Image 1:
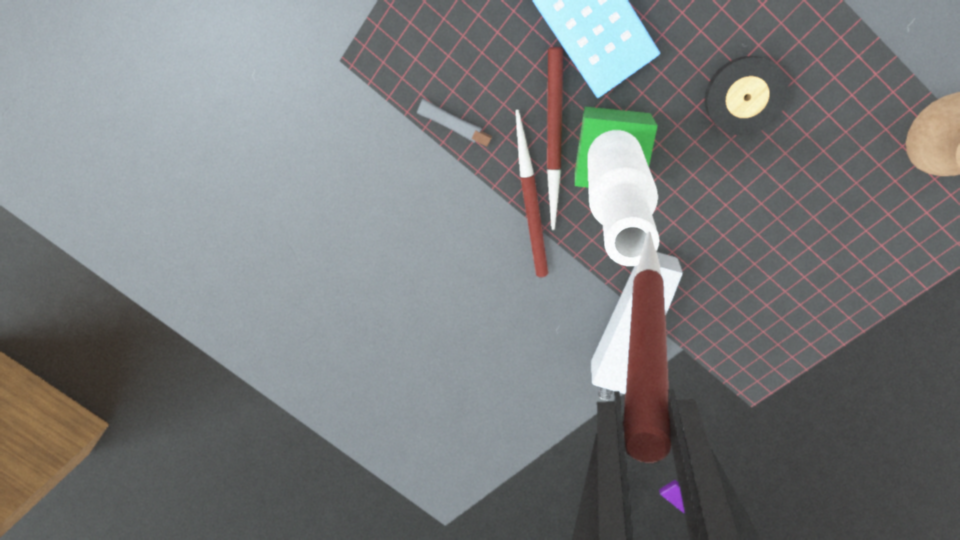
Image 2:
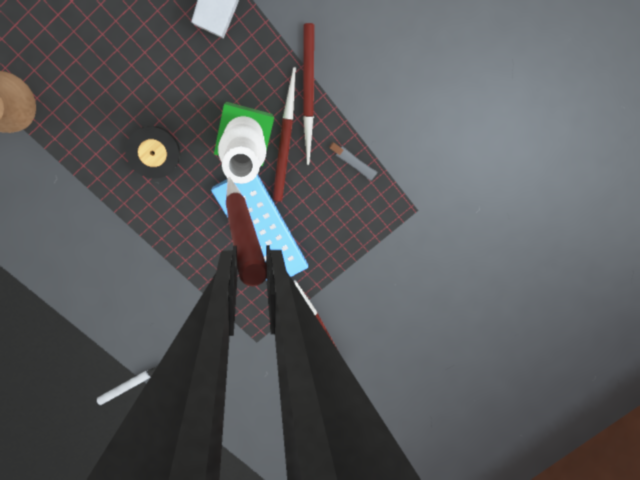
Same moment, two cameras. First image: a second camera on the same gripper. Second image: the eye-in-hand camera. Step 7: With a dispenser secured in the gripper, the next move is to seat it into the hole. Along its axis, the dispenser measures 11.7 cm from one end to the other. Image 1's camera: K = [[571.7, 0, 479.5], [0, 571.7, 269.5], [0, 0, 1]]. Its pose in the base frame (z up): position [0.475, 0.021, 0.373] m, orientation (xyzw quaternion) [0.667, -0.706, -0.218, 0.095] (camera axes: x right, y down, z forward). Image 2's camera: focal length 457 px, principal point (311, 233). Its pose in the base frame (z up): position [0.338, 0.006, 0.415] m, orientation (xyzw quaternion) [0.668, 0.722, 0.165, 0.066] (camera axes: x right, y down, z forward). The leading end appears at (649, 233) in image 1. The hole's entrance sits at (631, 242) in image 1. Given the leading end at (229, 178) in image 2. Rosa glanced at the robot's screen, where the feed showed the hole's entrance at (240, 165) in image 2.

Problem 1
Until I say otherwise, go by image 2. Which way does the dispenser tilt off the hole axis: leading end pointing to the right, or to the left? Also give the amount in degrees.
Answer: left, 6 deg

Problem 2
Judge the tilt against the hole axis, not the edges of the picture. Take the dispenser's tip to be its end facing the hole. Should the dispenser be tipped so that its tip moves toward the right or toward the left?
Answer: Its tip should move toward the right.

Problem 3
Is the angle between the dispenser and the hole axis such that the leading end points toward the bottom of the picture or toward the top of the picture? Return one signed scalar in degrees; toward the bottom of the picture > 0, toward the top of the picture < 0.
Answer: -2

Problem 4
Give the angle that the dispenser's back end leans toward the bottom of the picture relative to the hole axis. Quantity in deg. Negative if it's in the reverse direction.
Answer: 2

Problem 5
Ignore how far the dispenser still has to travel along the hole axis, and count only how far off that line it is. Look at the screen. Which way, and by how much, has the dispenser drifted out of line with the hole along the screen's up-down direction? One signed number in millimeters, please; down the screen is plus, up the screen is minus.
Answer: +5.6 mm

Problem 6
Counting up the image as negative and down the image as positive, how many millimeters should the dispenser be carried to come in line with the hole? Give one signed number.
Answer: -5.6 mm

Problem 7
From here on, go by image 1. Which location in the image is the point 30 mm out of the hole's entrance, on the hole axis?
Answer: (638, 277)

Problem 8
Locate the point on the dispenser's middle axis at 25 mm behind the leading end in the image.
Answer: (648, 259)

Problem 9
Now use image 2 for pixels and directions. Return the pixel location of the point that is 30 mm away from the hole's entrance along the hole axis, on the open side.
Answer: (239, 176)

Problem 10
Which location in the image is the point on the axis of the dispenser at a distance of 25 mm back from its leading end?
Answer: (232, 191)

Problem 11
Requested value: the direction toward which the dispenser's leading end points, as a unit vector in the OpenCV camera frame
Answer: [-0.23, -0.36, 0.90]

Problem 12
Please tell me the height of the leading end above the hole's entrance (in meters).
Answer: 0.0062 m

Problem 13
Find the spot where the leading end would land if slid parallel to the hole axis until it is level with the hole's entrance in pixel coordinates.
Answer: (229, 175)

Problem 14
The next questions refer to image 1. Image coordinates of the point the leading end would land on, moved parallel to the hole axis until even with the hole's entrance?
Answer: (647, 227)

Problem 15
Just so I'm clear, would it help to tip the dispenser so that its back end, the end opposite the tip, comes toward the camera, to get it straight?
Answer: No

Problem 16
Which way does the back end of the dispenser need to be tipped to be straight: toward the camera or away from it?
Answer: The back end needs to be tipped away from the camera.
